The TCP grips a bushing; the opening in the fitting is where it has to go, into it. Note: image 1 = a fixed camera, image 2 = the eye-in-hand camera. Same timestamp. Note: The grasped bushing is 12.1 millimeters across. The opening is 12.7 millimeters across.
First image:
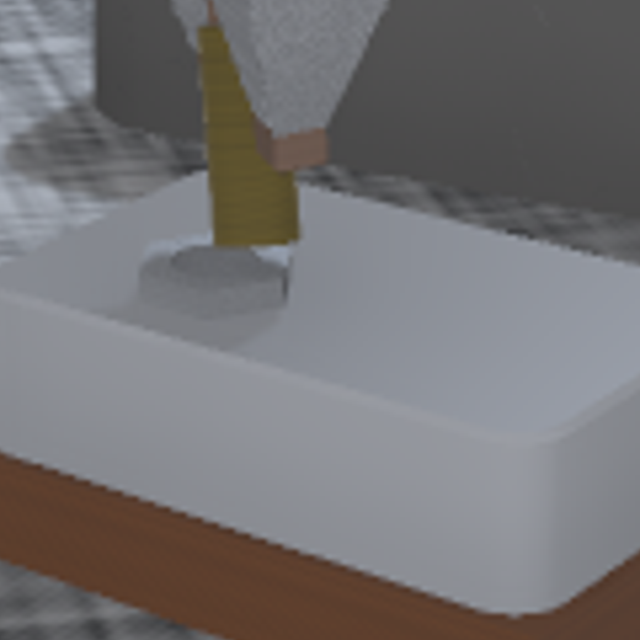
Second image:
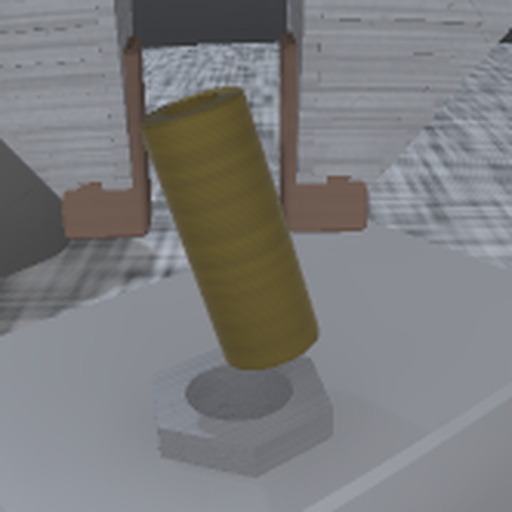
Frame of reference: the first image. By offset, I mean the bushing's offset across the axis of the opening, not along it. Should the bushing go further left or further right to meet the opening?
left
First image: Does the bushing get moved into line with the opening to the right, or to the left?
left
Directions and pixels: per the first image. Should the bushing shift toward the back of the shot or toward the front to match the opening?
Toward the back
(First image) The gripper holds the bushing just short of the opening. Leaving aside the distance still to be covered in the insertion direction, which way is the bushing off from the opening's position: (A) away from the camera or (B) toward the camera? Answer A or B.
B
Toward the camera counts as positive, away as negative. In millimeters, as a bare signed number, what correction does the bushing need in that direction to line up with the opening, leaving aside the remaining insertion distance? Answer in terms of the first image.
-2.6
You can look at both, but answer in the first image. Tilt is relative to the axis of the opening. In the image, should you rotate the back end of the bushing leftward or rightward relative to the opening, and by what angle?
Rightward, 4°
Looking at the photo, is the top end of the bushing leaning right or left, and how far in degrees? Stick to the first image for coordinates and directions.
Left, 4°
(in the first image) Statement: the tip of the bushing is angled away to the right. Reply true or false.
true
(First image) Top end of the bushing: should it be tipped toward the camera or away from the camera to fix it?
toward
